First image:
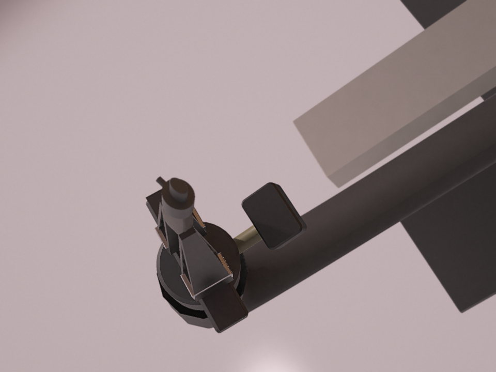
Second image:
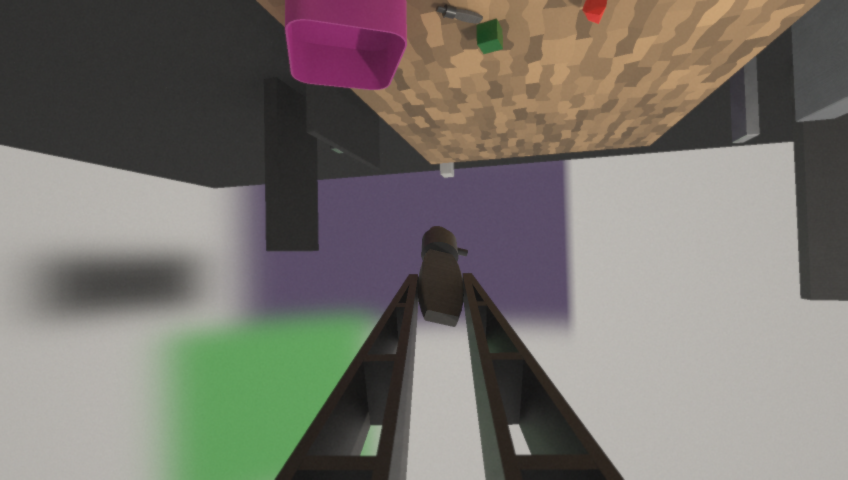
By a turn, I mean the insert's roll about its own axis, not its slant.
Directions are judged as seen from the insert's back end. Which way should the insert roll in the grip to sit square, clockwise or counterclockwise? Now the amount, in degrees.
17 deg counterclockwise

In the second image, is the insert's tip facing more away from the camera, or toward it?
away

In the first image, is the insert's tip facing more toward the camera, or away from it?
toward

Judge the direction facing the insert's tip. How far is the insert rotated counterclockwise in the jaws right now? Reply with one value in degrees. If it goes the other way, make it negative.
17

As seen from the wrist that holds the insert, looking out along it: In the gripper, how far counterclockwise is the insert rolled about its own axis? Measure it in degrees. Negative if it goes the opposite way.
-17

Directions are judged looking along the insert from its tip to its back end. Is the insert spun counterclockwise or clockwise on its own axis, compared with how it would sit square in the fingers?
counterclockwise
